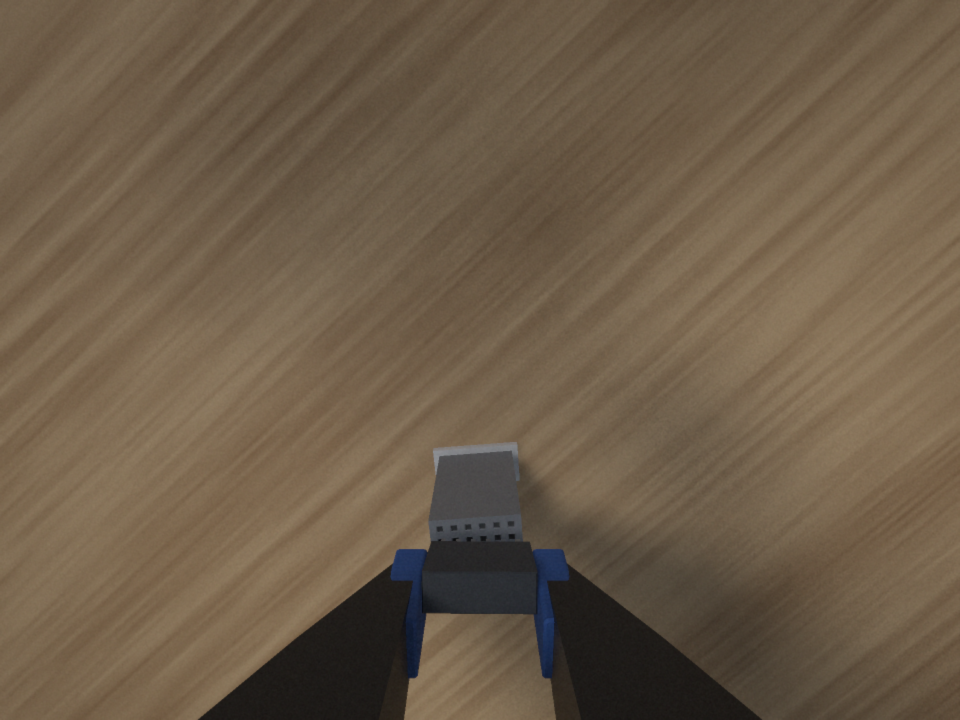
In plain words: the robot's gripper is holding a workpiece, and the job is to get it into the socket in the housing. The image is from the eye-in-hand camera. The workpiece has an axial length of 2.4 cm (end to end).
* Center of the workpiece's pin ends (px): (480, 548)
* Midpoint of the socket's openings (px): (476, 533)
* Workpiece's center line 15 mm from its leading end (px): (480, 573)
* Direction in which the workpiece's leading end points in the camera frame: [0.01, 0.01, 1.00]
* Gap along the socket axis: 5.2 mm
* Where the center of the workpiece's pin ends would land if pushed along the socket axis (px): (480, 535)
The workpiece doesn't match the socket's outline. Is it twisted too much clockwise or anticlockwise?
clockwise
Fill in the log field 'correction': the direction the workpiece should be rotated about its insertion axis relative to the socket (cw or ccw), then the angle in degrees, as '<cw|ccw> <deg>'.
ccw 5
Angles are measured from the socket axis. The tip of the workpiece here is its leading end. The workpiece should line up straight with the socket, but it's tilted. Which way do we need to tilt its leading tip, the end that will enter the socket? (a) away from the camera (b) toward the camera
b
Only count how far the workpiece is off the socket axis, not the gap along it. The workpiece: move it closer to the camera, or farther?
Closer
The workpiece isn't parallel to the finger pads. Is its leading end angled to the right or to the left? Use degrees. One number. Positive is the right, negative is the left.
1
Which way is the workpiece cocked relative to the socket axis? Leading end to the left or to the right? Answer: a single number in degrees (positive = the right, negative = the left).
1
